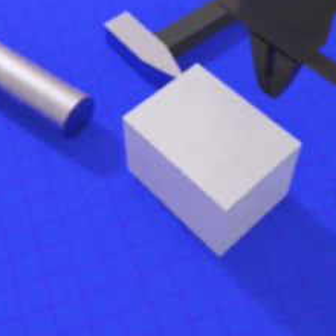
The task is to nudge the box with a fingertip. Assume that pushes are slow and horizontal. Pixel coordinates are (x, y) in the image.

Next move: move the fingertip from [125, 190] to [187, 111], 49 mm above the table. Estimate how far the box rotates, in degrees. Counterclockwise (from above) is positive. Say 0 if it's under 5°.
-37
